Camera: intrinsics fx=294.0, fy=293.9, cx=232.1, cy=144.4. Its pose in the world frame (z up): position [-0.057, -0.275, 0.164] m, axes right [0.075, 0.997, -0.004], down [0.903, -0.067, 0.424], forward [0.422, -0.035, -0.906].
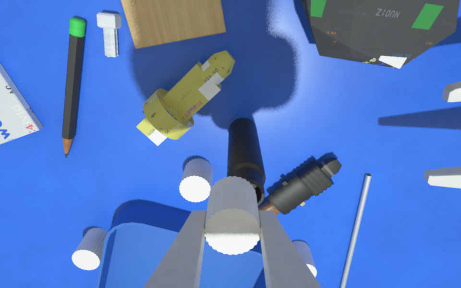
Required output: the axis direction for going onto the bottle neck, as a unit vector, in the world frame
[0.00, 0.00, -1.00]

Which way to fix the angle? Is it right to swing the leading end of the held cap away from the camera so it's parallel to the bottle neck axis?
no

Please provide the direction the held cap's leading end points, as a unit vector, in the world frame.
[0.06, -0.01, -1.00]

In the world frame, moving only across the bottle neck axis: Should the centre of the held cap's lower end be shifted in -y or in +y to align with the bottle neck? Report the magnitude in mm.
+y, 7.4 mm

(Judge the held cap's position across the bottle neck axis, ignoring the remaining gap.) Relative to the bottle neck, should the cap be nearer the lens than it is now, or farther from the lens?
Farther

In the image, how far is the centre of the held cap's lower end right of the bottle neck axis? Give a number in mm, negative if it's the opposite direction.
-7.4

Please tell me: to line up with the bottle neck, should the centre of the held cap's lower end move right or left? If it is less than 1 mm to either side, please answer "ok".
right
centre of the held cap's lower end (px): [232, 196]
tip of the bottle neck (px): [247, 195]
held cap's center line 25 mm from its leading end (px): [232, 229]
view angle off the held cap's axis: 31.8 deg
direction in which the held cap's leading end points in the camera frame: [0.00, -0.37, 0.93]
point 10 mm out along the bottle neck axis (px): [248, 207]

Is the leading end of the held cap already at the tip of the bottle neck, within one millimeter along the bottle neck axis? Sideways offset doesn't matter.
no
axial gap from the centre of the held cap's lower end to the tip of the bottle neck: 3.5 mm
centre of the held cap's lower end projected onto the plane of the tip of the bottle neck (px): [232, 192]
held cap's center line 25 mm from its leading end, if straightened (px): [232, 232]
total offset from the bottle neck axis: 7.6 mm
